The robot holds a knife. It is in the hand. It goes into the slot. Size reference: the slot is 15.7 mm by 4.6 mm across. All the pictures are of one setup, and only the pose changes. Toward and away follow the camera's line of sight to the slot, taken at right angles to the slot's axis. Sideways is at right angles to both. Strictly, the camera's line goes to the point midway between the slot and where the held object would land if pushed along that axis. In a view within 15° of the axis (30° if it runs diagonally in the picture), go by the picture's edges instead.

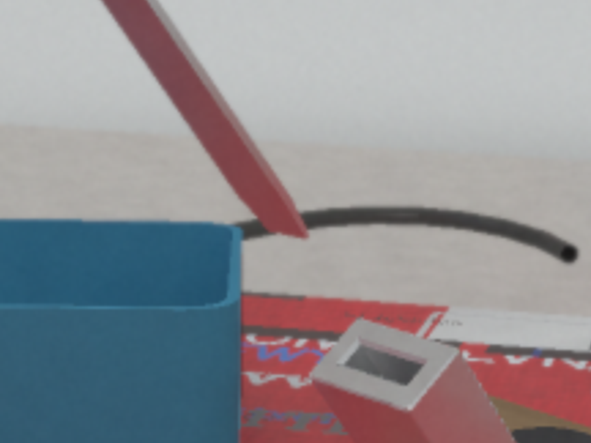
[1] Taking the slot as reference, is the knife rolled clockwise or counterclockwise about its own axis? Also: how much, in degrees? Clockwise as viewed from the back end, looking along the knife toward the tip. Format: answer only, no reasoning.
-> 0°
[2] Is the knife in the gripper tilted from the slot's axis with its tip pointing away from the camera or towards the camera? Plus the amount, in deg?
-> 3° towards
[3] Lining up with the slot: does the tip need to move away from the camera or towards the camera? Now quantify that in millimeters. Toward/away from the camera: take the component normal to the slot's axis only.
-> 1.3 mm towards
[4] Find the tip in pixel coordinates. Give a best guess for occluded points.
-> (289,234)
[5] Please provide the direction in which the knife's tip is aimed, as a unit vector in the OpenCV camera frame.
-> [0.45, 0.69, 0.57]

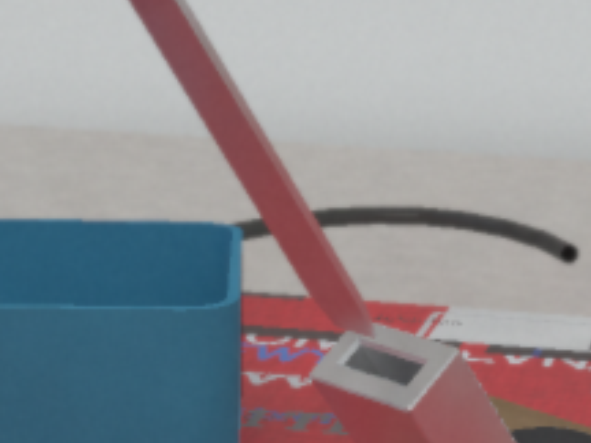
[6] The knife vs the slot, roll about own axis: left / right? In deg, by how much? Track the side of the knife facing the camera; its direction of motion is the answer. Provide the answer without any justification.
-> 0°
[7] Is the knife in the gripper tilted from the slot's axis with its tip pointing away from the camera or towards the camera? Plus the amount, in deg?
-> 2° towards
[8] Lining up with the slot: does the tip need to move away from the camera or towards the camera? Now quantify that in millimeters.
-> 0.6 mm away
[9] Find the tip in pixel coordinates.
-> (356,331)
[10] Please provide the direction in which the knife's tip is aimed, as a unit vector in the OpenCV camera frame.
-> [0.40, 0.70, 0.59]
